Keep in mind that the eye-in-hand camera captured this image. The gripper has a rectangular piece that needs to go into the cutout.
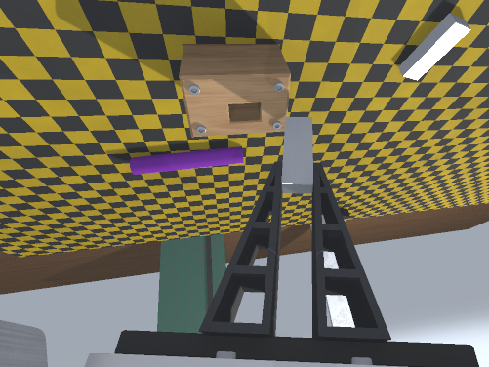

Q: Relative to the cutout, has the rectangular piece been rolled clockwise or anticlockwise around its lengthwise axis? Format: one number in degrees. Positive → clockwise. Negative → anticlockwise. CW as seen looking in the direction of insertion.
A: -6
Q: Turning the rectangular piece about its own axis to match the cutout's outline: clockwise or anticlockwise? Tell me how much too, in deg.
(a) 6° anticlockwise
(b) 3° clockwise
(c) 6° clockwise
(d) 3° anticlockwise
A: c
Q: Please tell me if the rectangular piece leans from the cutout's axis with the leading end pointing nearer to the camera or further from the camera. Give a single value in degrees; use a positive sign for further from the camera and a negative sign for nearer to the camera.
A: -7
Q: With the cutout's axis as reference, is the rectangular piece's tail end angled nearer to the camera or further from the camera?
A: Further
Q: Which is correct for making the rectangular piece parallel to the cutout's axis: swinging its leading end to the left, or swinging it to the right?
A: Left
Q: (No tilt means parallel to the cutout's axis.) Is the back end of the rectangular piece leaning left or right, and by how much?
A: Left, 15°
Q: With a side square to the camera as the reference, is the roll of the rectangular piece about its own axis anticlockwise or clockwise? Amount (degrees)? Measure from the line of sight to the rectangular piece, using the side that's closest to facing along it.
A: 0°
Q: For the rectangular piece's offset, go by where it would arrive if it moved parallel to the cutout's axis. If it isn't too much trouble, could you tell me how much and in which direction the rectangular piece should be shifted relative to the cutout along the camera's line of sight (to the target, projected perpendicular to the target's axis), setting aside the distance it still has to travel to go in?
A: 10.6 mm toward the camera
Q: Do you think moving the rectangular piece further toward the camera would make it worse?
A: No
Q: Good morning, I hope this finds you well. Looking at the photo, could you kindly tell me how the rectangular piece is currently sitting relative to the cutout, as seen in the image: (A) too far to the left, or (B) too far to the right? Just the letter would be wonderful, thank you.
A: B
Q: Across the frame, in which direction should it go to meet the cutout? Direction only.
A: left
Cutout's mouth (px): (245, 113)
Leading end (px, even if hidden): (298, 122)
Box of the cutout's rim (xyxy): [228, 103, 260, 122]
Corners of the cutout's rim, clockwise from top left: (228, 105), (260, 103), (260, 120), (229, 122)
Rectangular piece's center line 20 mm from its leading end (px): (298, 153)
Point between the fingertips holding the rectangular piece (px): (297, 171)
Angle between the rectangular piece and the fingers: 0°
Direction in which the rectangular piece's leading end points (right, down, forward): [0.04, -0.81, 0.59]
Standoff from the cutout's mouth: 4.2 mm
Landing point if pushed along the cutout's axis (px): (296, 117)
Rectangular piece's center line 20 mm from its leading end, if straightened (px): (308, 148)
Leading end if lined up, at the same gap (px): (245, 118)
